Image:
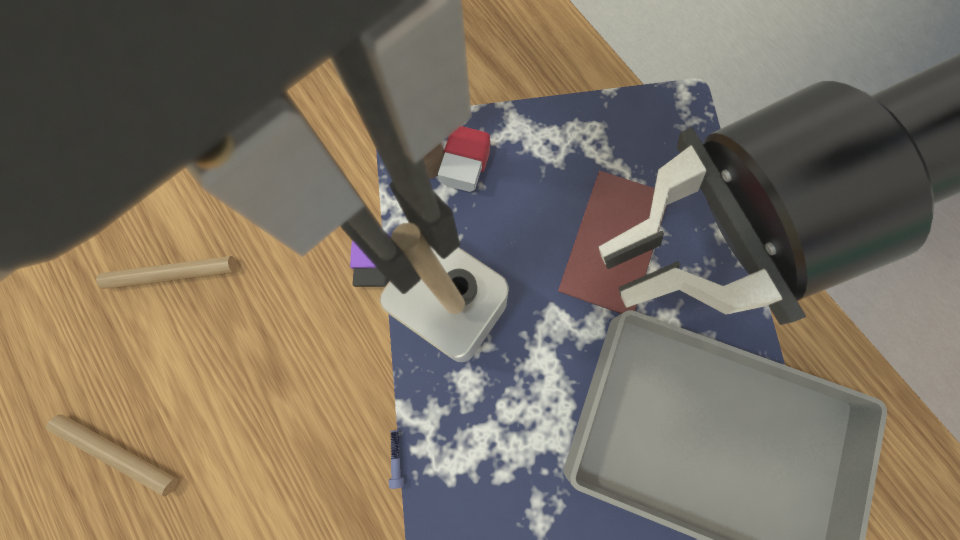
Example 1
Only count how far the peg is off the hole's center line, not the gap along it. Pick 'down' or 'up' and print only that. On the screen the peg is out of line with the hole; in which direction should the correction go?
up

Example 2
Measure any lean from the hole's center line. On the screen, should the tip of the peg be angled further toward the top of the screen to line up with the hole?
Yes

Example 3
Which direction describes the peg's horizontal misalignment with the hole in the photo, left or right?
Left

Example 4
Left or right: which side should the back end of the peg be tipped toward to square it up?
Right

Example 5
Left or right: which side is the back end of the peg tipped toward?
Left
